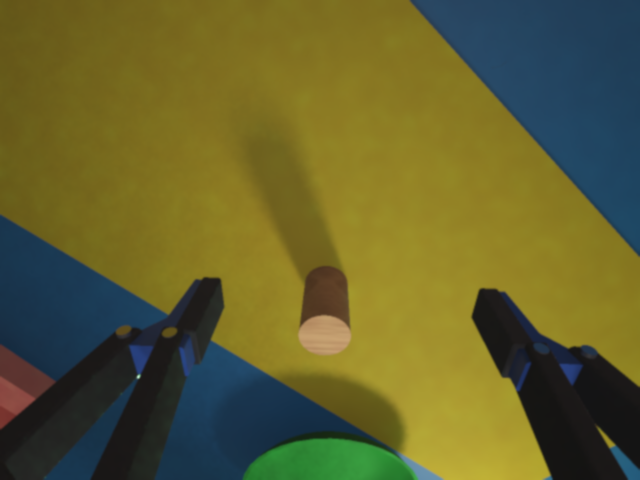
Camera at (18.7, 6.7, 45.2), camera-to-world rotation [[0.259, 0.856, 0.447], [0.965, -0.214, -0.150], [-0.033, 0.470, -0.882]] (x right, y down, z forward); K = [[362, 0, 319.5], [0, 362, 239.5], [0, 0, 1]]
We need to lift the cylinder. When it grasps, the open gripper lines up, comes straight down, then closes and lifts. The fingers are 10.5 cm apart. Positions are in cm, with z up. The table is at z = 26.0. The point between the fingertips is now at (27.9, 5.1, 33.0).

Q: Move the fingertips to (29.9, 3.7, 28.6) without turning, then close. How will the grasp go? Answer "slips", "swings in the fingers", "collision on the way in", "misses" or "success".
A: slips
